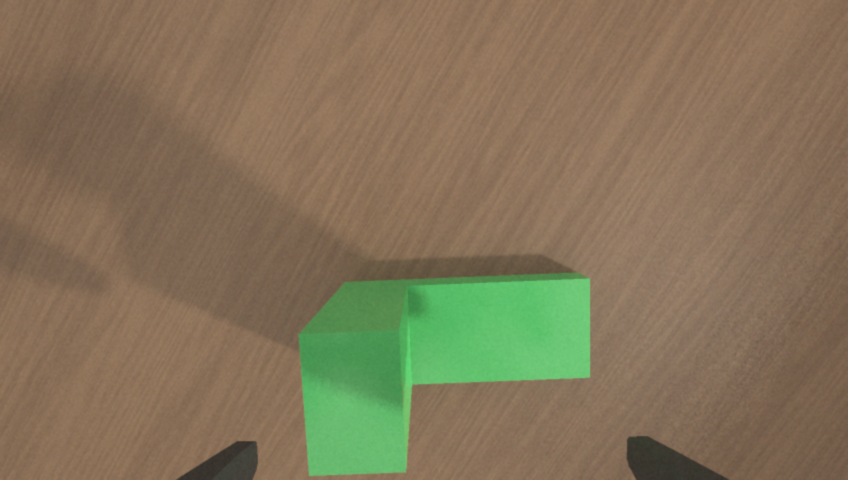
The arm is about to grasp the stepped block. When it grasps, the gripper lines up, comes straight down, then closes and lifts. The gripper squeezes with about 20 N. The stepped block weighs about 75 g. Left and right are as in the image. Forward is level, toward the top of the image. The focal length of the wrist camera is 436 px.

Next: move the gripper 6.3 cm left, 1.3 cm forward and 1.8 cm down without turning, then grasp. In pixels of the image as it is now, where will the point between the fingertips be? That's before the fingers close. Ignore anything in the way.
(234, 375)

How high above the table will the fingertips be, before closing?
3.7 cm

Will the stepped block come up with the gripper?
No
